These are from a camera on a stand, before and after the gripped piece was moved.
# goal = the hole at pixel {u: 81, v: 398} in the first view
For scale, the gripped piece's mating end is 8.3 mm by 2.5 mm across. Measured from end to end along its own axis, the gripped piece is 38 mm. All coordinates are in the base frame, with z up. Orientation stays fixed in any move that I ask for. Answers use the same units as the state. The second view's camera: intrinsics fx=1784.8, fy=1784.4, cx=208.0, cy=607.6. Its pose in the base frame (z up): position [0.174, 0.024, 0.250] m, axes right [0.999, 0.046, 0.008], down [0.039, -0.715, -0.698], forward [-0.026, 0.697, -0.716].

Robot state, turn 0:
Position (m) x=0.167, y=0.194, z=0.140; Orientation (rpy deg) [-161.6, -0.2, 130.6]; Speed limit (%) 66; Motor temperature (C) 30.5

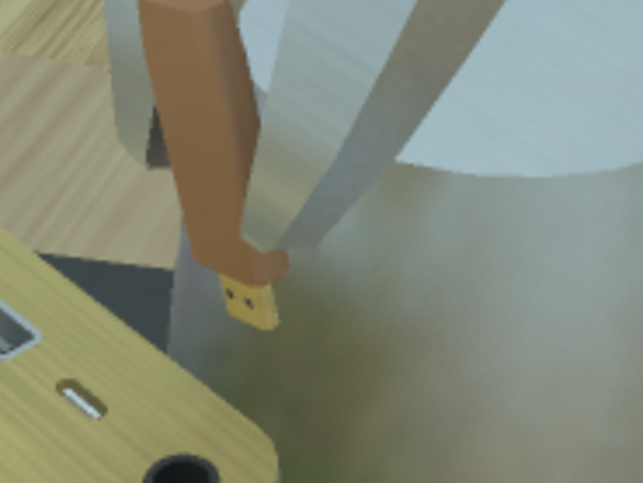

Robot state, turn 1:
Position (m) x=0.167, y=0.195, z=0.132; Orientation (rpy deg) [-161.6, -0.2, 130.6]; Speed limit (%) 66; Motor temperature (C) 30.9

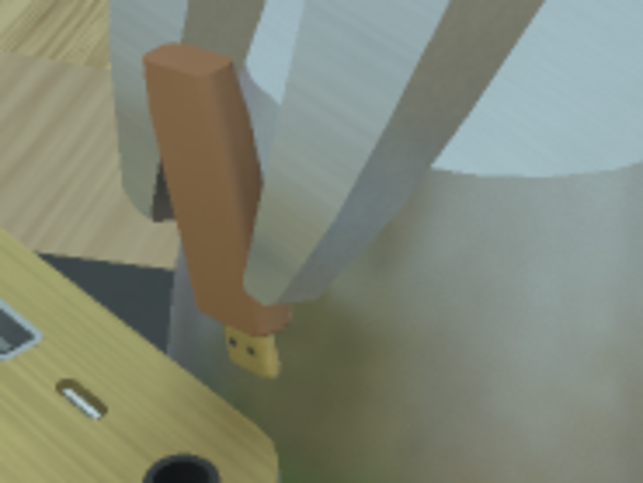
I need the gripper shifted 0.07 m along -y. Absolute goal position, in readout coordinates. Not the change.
x=0.167, y=0.125, z=0.132
